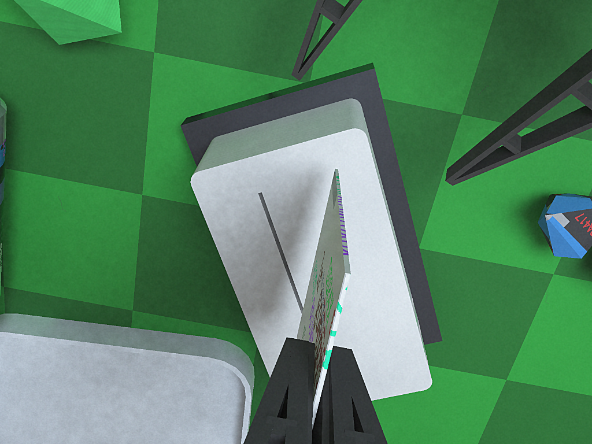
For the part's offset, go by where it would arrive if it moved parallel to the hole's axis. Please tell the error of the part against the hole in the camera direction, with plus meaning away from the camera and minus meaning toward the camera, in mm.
-14.1 mm
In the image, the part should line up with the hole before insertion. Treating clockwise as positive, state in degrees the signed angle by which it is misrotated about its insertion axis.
+28°
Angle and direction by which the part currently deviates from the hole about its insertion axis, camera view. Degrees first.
28° clockwise
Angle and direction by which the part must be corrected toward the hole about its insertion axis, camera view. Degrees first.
28° counterclockwise
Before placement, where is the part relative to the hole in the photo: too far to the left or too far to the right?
It's too far to the right.
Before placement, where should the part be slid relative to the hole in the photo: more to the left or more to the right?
It should be slid more to the left.
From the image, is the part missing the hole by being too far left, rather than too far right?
No
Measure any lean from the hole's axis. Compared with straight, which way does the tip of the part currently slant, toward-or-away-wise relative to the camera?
Away from the camera
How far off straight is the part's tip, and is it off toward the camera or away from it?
10°, away from the camera
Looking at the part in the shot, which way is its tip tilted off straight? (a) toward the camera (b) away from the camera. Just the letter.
b
